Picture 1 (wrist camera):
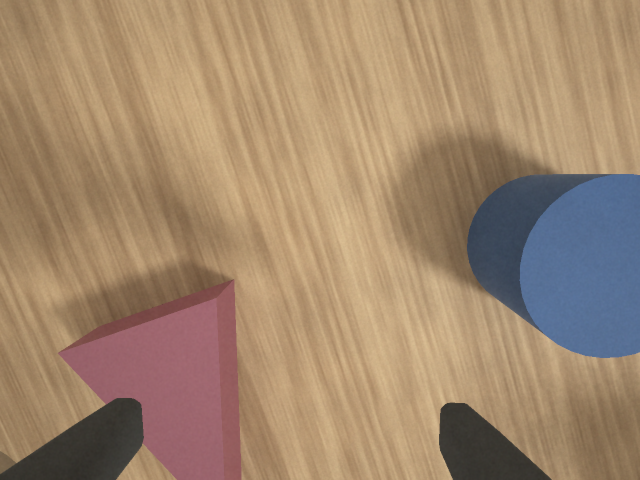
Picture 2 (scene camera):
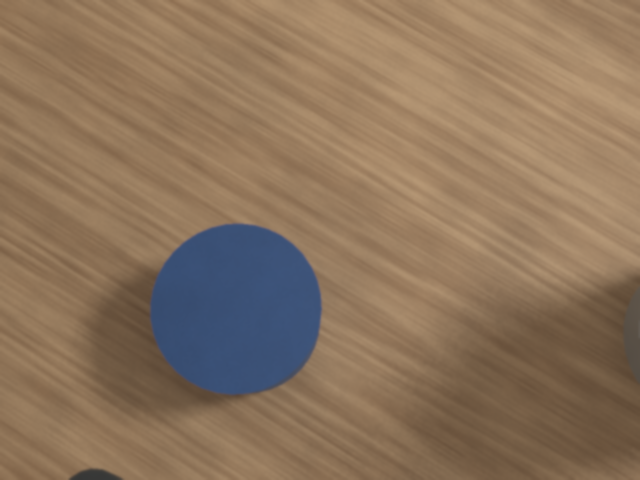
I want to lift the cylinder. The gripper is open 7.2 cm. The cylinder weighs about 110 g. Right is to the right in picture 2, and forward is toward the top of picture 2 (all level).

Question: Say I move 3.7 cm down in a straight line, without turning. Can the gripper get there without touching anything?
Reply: Yes
